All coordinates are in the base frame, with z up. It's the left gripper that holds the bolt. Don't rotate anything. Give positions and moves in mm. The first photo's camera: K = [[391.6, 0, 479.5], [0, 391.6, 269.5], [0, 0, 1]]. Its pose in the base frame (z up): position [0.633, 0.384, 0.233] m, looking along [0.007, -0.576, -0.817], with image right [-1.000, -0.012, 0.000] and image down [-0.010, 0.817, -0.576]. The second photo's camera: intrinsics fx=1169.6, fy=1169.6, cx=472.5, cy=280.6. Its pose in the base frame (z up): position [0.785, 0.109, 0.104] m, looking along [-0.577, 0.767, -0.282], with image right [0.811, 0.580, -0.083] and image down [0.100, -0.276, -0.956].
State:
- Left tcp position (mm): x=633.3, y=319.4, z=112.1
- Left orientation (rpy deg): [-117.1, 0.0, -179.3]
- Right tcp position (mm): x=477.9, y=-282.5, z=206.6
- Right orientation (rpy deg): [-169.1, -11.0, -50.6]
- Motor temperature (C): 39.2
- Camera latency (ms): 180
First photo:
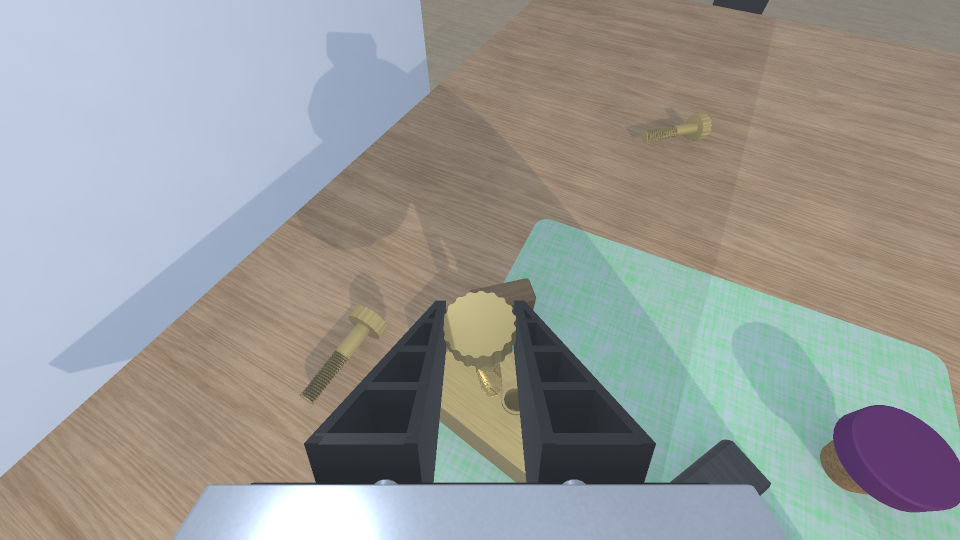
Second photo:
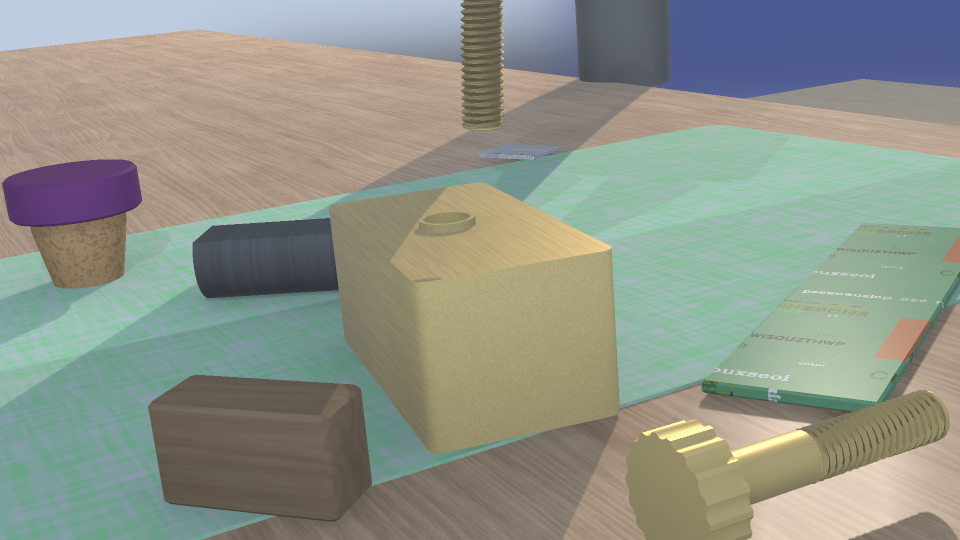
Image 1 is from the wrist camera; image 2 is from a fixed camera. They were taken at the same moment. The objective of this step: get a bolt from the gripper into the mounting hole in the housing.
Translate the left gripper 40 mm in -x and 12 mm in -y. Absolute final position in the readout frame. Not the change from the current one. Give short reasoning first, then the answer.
Now at x=633.3, y=319.4, z=112.1
Move by x=-40.0, y=-12.0, z=0.0
x: 633.3 - 40.0 = 593.3
y: 319.4 - 12.0 = 307.4
z: 112.1 + 0.0 = 112.1
Answer: x=593.3, y=307.4, z=112.1

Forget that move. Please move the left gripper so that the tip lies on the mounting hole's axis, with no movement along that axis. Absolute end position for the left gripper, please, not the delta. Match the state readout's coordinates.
x=621.1, y=318.5, z=112.1

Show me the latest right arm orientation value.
[-169.1, -11.0, -50.6]
